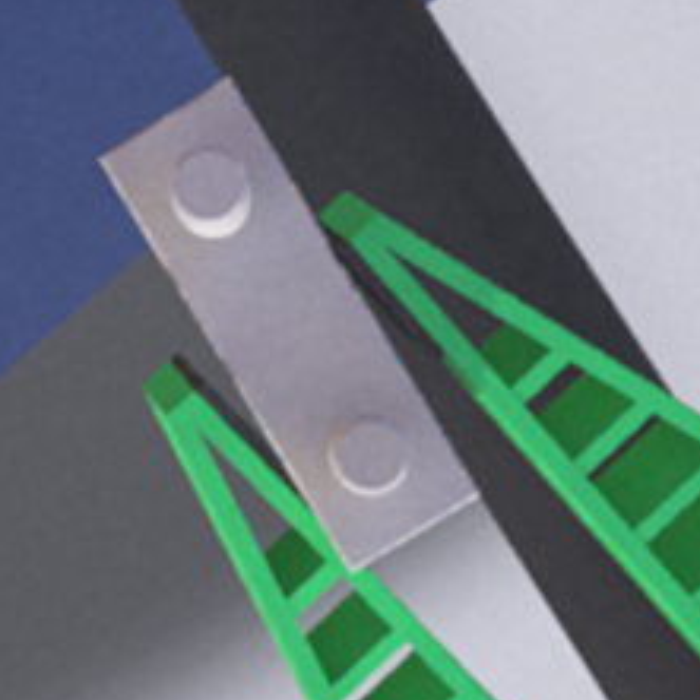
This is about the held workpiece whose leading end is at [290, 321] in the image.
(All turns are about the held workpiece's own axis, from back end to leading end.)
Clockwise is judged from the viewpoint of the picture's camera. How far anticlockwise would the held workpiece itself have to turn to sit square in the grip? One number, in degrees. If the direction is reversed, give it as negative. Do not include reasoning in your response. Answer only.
12

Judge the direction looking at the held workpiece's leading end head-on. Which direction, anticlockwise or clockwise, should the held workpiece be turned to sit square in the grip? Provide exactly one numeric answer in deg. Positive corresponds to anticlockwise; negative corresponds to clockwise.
12
